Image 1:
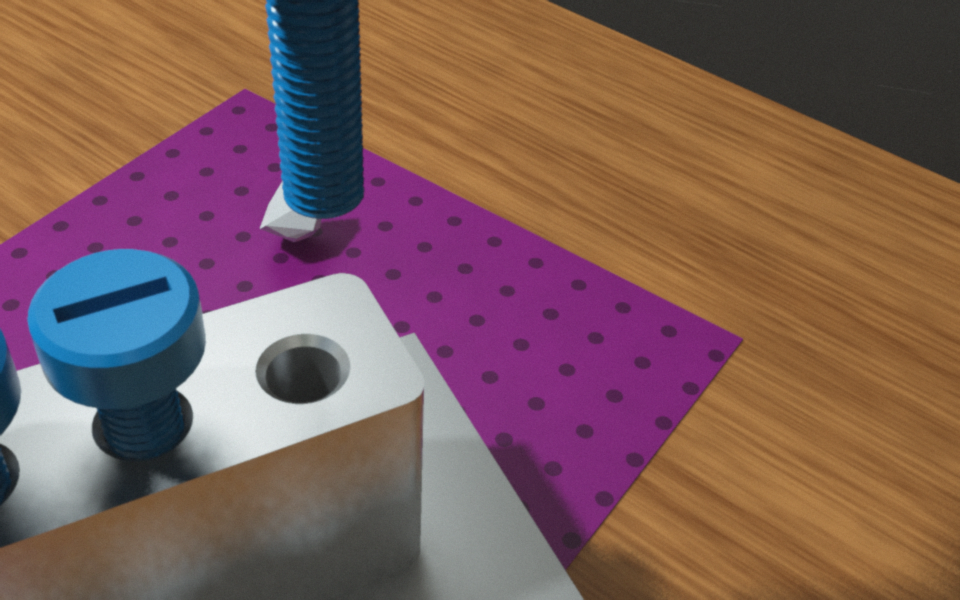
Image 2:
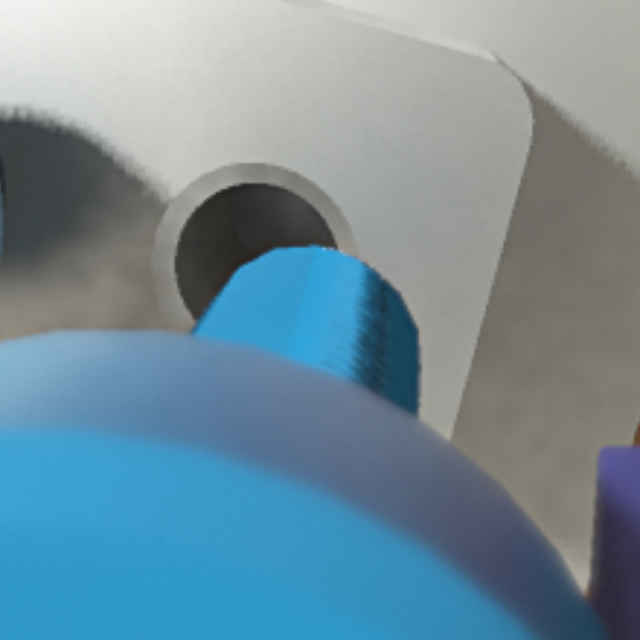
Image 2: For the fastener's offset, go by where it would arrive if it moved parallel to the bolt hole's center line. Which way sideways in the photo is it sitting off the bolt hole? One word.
right

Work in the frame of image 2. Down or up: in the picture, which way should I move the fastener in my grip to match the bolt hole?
down

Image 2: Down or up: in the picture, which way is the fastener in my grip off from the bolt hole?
up
